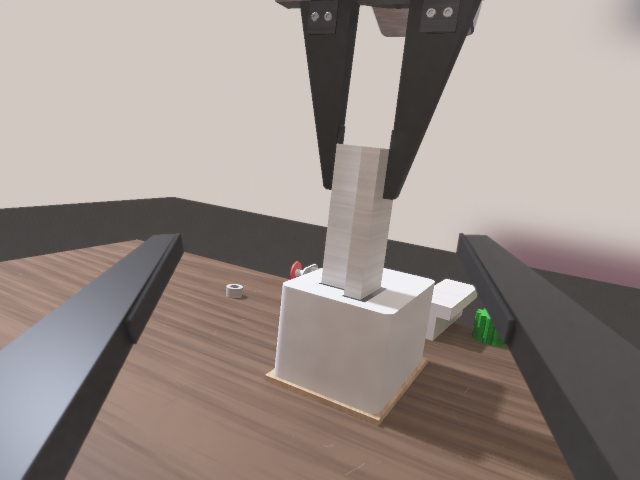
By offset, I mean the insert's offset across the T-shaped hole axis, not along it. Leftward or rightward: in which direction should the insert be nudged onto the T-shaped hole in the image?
Rightward
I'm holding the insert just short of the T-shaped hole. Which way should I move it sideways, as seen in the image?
Right.
